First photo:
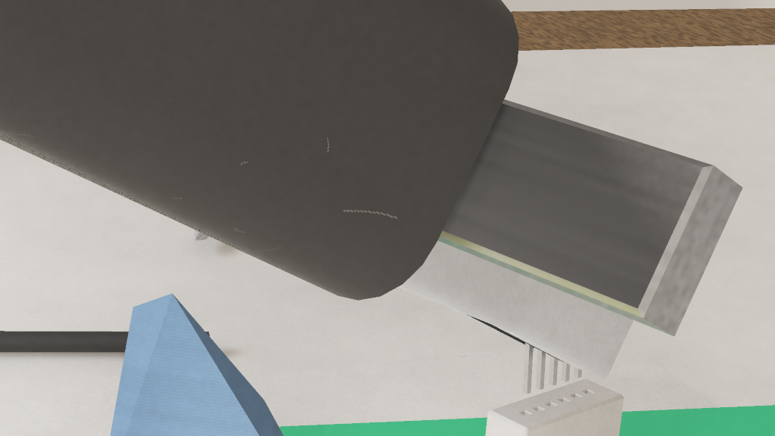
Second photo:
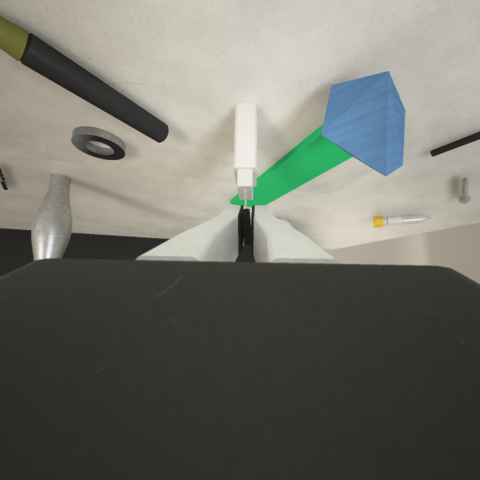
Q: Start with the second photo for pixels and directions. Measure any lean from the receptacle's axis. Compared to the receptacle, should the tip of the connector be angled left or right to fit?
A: Right.
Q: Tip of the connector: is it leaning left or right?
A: Left.
